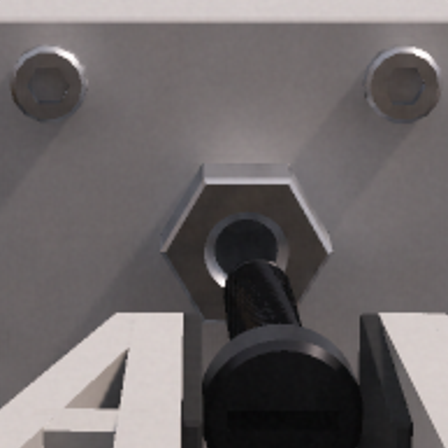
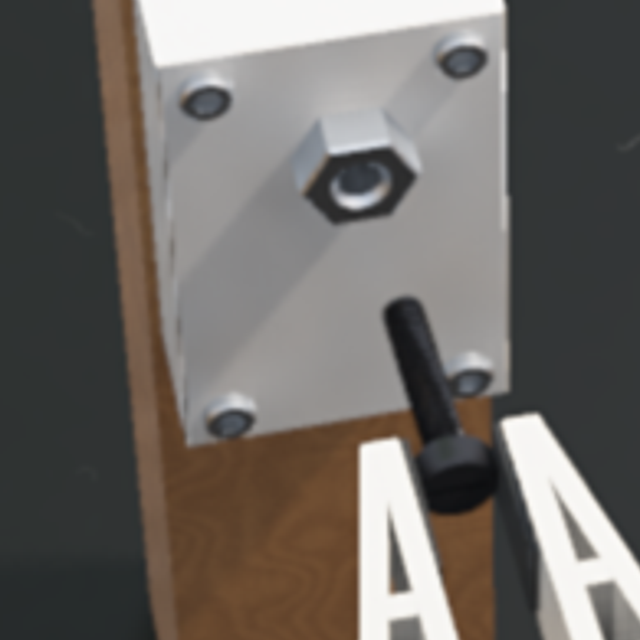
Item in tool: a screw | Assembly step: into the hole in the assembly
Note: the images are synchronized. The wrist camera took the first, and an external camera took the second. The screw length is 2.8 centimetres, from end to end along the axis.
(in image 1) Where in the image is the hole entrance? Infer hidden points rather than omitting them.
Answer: (246, 252)
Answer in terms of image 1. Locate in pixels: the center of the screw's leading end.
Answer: (256, 290)
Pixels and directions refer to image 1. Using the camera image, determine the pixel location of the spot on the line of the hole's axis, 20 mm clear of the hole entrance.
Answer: (253, 324)
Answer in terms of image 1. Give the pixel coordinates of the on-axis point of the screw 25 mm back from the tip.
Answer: (280, 405)
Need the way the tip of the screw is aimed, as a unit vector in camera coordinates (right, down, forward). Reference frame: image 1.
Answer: [0.00, -0.26, 0.97]
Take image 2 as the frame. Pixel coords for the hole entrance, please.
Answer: (361, 185)
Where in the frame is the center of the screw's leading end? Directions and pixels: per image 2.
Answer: (402, 310)
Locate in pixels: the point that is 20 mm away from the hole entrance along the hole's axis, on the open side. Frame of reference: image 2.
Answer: (395, 306)
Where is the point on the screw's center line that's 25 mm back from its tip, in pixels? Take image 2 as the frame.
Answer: (453, 472)
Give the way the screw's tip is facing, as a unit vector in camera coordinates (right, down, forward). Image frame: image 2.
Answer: [-0.22, -0.59, 0.78]
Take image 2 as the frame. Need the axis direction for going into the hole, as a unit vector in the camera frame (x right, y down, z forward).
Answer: [-0.20, -0.61, 0.77]
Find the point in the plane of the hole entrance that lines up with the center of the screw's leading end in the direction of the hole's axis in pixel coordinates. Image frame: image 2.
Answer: (360, 161)
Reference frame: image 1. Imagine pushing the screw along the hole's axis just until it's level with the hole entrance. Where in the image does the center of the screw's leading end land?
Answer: (247, 208)
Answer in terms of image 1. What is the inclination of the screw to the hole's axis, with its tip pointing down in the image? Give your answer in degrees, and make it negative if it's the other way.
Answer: 1
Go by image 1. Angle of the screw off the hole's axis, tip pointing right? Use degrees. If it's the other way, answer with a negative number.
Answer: -1
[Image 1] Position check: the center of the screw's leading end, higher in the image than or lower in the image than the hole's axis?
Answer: higher
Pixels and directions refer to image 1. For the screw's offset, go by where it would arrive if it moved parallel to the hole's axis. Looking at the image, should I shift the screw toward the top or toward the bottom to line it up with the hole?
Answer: Shift it toward the bottom of the image.
